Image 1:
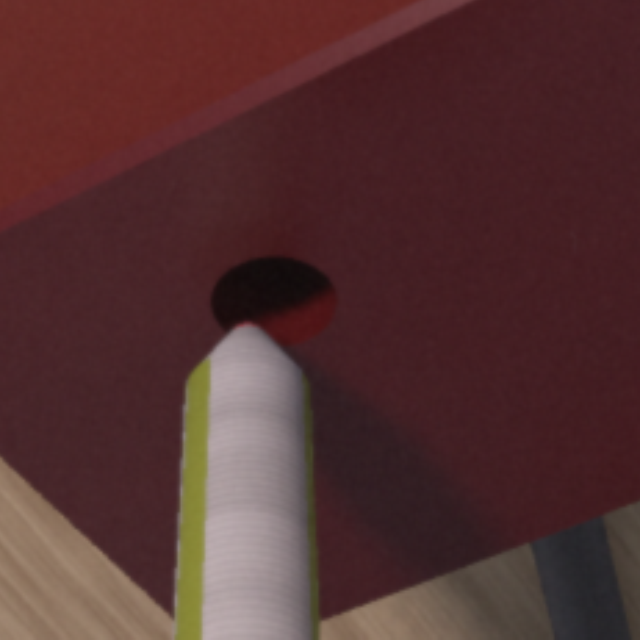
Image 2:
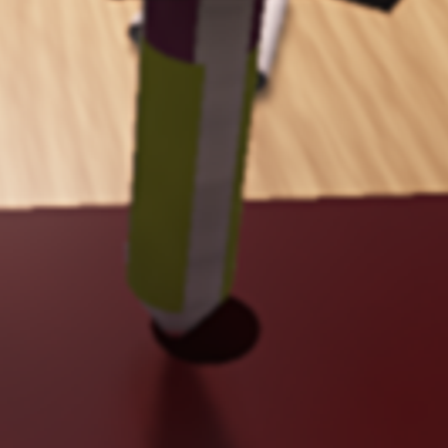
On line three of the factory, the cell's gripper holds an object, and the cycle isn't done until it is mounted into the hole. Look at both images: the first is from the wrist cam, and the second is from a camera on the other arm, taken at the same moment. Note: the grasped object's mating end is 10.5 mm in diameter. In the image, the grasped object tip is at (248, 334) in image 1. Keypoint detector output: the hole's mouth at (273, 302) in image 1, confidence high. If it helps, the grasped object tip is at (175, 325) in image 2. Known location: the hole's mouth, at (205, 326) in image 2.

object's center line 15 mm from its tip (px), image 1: (247, 484)
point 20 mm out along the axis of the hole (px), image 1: (276, 508)
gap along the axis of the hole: 1 mm
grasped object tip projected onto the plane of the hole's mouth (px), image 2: (174, 334)
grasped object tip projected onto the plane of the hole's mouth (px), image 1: (248, 323)
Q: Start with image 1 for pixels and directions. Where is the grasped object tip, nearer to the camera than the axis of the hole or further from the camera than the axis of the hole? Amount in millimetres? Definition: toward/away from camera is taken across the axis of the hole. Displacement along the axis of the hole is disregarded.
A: further, 3 mm
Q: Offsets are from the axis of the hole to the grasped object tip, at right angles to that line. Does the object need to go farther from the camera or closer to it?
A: Closer to the camera, by 3 mm.
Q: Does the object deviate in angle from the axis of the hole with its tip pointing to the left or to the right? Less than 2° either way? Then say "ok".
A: ok
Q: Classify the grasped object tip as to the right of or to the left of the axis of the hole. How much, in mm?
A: left, 2 mm
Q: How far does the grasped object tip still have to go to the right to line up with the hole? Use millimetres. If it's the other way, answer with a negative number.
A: 2
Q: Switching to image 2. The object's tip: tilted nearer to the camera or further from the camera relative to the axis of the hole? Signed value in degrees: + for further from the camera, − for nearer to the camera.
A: 0
